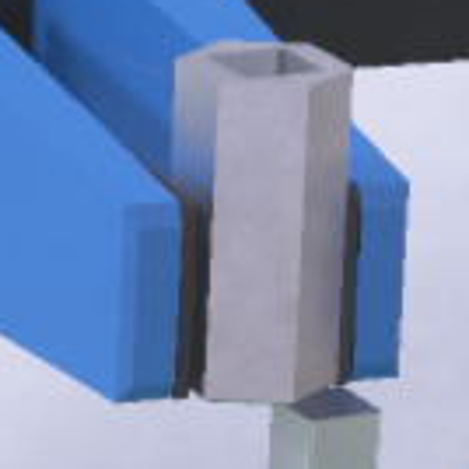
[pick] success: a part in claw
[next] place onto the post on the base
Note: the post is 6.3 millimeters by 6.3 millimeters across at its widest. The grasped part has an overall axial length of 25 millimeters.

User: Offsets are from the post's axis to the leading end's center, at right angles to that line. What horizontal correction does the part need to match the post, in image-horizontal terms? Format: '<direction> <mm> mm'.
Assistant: right 5.9 mm
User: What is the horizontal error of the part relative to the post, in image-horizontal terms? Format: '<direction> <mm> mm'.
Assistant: left 5.9 mm
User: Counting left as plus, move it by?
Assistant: -5.9 mm
